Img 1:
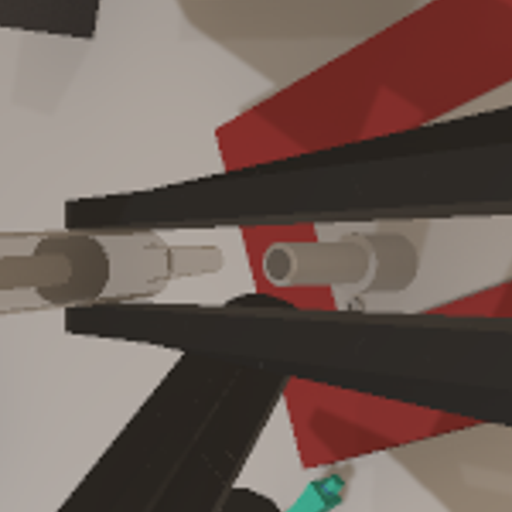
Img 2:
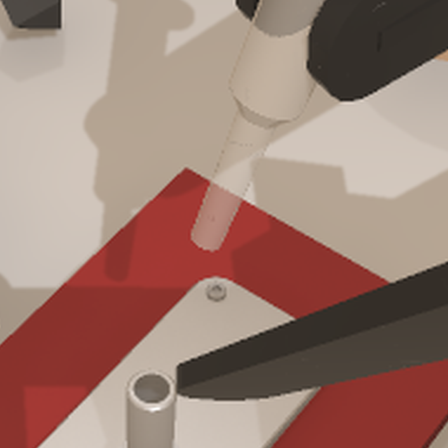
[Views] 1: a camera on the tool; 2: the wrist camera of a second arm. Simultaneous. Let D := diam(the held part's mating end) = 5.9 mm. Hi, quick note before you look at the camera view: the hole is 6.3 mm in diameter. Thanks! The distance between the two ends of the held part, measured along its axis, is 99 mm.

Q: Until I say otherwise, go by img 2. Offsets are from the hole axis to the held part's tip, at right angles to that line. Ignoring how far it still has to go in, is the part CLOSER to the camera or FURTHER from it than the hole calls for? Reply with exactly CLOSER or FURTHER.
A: FURTHER
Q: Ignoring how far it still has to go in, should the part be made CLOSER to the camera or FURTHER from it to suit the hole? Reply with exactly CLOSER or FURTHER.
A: CLOSER
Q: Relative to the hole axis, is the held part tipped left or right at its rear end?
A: right
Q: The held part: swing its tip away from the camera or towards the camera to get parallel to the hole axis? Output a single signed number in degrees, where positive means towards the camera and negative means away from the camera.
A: -11
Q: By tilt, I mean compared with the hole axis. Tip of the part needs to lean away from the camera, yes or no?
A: Yes
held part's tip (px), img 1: (211, 258)
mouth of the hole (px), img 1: (278, 264)
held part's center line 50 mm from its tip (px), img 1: (56, 269)
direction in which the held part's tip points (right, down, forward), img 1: [0.54, -0.01, 0.84]
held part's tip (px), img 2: (205, 240)
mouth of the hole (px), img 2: (151, 388)
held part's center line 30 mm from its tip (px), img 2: (280, 61)
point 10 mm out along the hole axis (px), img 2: (152, 352)
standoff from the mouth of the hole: 29.1 mm
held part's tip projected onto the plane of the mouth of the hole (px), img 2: (195, 357)
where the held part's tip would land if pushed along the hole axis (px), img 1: (318, 257)
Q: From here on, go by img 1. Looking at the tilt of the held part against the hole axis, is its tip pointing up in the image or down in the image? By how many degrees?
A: up, 2 degrees
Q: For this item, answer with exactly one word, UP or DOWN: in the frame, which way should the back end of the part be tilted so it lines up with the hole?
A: UP
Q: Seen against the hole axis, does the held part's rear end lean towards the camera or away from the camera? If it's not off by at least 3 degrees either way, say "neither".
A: towards
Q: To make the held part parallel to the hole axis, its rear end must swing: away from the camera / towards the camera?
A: away
